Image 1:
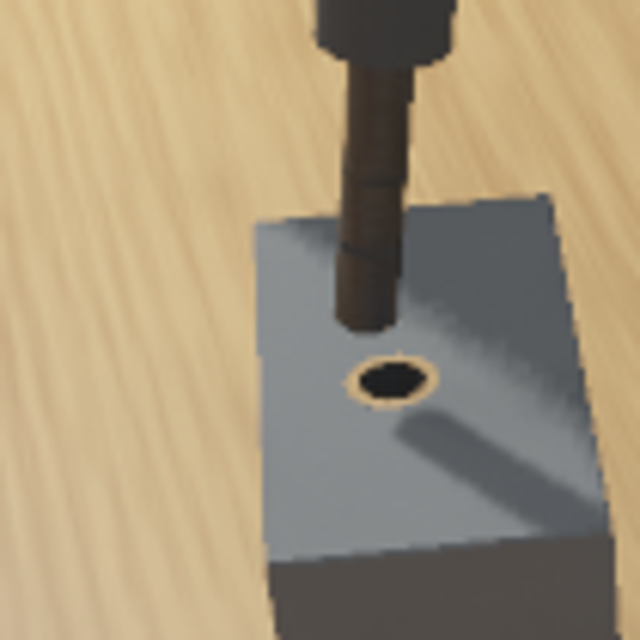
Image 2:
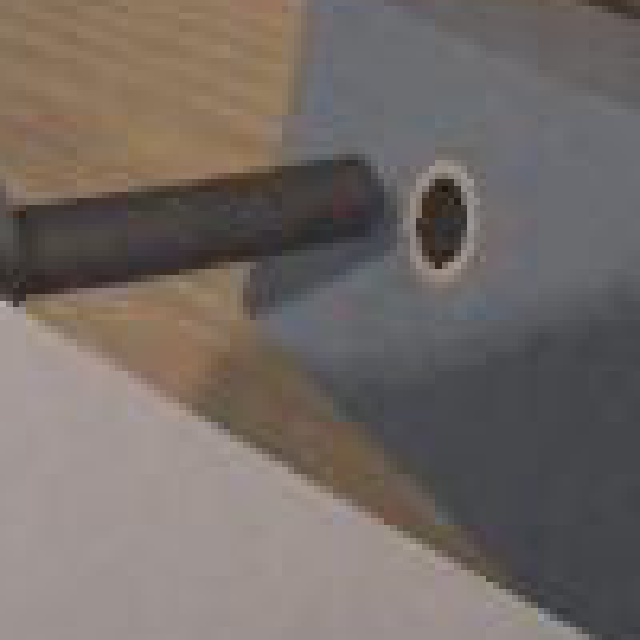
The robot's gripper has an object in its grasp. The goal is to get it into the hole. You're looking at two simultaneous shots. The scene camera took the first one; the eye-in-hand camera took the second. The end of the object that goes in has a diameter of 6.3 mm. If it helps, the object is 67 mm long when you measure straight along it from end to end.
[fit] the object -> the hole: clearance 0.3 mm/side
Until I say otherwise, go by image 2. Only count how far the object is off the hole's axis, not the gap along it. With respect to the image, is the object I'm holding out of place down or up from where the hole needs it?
up

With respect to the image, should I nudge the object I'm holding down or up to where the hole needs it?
down

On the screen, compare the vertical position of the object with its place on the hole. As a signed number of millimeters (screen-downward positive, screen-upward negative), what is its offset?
-2.0 mm

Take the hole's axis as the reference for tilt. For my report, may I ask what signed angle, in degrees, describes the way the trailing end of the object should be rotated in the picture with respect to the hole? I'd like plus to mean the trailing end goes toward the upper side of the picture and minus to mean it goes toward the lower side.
+10°

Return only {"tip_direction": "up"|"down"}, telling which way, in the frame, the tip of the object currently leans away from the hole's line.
{"tip_direction": "up"}

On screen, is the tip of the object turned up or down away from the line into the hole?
up
